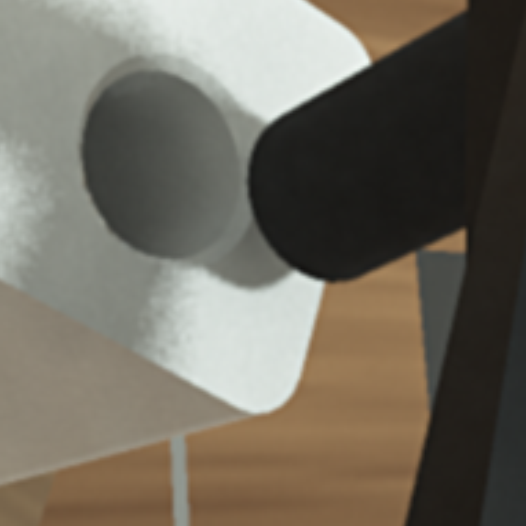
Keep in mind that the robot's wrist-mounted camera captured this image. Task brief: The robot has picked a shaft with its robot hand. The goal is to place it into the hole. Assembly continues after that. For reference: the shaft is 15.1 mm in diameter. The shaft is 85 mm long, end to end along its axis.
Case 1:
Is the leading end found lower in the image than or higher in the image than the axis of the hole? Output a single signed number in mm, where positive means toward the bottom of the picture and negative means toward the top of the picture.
7.1
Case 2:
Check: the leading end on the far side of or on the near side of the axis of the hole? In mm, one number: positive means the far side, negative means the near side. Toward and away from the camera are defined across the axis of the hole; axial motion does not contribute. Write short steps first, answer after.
Leading end at (323, 194), hole at (171, 160)
Gap along the axis ≈ 7.1 mm
Pushed straight in, it lands at (270, 213)
Its miss has a component of 75.5 px to the far side
Scale that way ≈ 9.29 px/mm
Offset = 75.5 / 9.29 = 8.1 mm
So: 8.1
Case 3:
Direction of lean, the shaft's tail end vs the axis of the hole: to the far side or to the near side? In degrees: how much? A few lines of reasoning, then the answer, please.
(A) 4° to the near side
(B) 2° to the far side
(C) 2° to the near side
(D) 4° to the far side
If it were straight, the shaft would be seen about 43° from end-on
It's seen about 39° from end-on
Its tail end leans 43 - 39 = 4° to the near side, so its leading end points to the far side
So: A
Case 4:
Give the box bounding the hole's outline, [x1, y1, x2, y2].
[89, 67, 248, 256]
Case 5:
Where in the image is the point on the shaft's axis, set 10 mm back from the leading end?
(394, 157)
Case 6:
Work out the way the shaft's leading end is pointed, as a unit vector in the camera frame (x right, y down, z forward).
[-0.66, 0.41, 0.64]
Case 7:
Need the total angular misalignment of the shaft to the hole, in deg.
6
